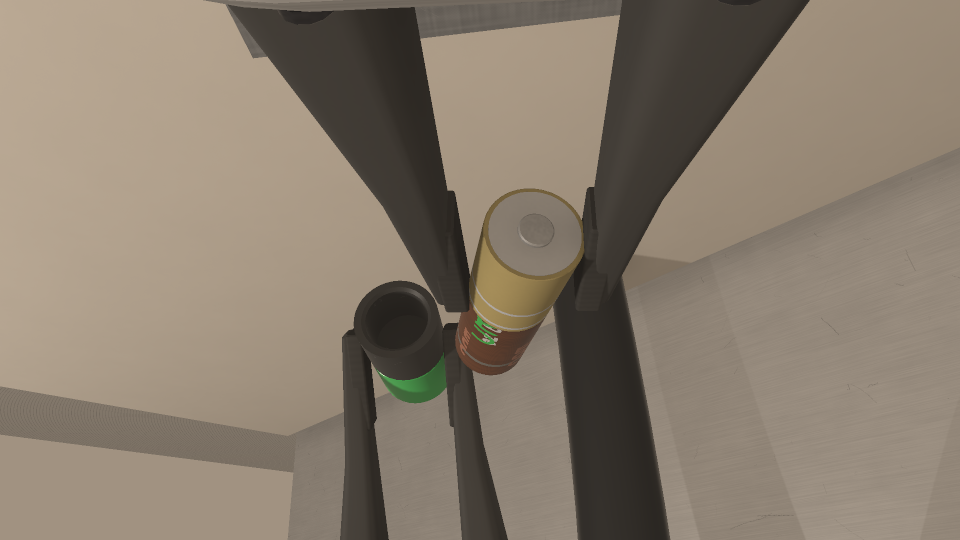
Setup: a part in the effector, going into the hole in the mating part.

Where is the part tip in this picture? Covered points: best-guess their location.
[489, 341]

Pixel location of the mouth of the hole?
[395, 318]

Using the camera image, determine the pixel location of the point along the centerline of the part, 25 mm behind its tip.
[501, 312]

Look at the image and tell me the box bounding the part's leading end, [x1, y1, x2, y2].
[455, 309, 523, 375]

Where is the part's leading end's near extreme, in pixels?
[499, 374]

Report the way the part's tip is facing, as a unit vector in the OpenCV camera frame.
[-0.12, 0.42, 0.90]

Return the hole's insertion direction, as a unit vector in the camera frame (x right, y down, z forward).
[0.07, 0.50, 0.86]

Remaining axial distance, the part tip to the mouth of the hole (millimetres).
15.6 mm

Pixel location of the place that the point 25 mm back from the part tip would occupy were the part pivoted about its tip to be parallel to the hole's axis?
[484, 304]

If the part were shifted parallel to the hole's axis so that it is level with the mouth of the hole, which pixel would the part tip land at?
[492, 360]

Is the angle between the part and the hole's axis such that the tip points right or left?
Left

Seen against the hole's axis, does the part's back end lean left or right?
Right

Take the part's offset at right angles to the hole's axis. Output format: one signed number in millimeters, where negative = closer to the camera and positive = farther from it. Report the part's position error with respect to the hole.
-25.2

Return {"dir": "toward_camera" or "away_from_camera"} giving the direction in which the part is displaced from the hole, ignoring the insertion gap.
{"dir": "toward_camera"}

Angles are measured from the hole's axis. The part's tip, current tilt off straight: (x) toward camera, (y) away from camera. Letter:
y
